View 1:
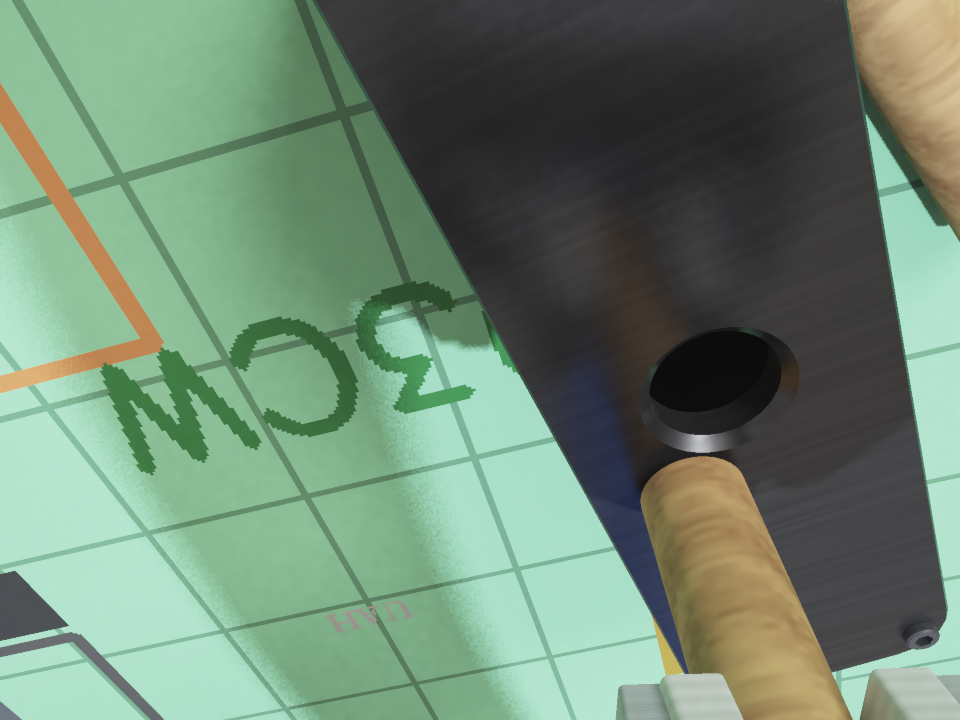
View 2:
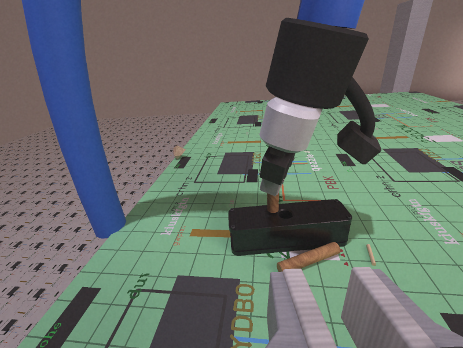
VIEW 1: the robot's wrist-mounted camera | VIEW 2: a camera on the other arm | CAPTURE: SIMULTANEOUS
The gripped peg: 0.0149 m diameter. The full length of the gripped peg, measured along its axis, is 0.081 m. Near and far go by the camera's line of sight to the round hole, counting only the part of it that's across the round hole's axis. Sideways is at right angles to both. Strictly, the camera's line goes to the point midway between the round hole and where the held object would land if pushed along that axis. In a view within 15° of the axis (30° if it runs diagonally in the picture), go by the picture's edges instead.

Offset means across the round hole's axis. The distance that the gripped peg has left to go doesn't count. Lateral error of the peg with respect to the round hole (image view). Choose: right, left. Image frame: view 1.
Left
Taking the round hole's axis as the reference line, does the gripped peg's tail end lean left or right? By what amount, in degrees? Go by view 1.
0 degrees
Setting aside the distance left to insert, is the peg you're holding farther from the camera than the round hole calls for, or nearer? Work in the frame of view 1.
Farther
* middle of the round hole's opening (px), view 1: [718, 393]
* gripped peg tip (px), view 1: [691, 490]
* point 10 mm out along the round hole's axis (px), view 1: [742, 444]
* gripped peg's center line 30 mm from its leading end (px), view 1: [762, 684]
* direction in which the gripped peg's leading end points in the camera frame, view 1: [-0.04, -0.58, 0.81]
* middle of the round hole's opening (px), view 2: [285, 213]
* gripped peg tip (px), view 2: [272, 209]
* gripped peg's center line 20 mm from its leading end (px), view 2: [273, 197]
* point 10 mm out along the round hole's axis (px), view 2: [285, 207]
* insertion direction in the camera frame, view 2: [0.08, 0.88, 0.46]
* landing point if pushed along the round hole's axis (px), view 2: [272, 210]
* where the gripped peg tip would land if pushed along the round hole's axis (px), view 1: [688, 484]
